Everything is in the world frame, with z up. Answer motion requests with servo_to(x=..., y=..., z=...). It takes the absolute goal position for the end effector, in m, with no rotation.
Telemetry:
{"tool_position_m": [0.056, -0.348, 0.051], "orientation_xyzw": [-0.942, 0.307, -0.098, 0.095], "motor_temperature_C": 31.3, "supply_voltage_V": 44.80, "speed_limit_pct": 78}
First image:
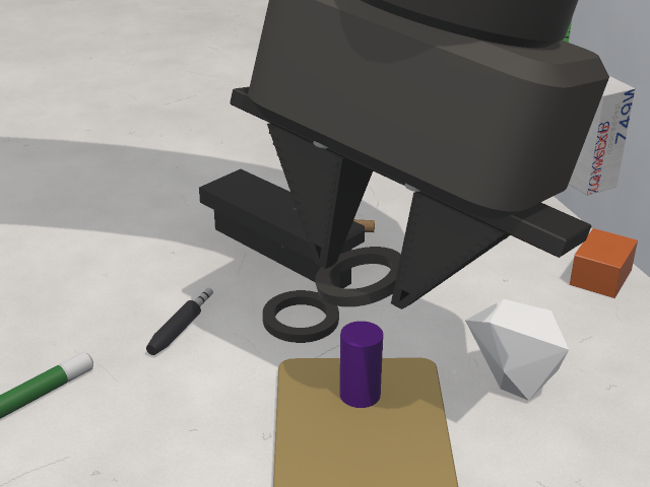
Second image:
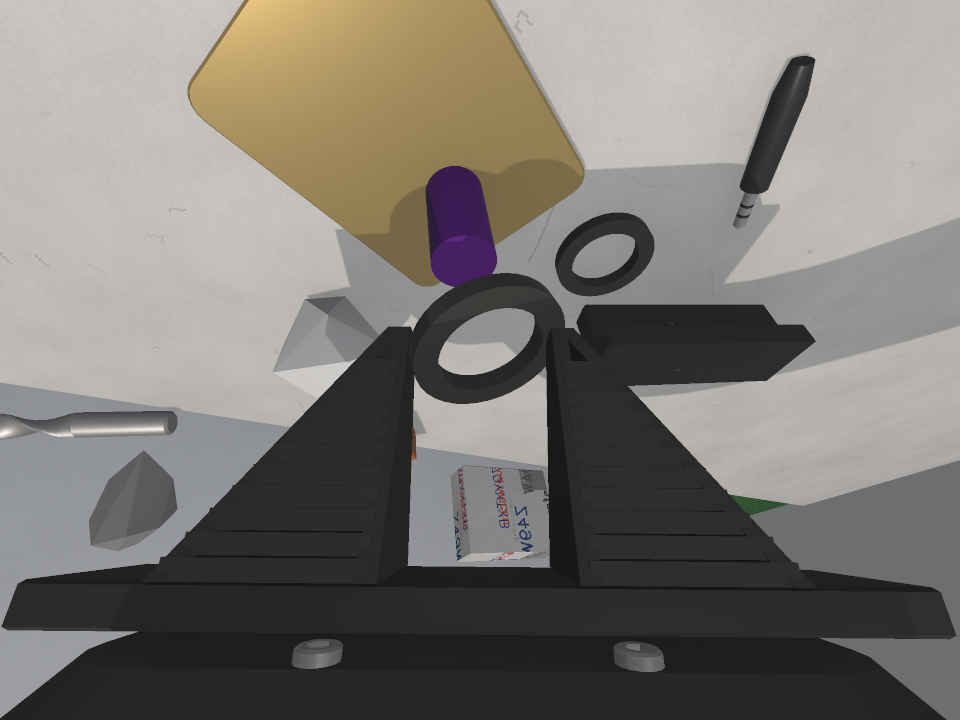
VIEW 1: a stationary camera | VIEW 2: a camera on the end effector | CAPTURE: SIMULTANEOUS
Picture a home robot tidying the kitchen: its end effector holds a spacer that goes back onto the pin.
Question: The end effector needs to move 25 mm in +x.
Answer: servo_to(x=0.081, y=-0.348, z=0.051)

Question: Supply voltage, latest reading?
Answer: 44.80 V
